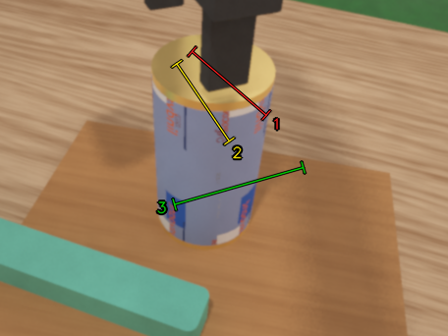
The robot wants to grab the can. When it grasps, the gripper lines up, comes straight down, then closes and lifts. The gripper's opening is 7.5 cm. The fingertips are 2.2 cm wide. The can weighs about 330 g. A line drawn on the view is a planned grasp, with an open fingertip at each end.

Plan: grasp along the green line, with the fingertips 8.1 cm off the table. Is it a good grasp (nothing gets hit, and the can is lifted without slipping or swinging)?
No
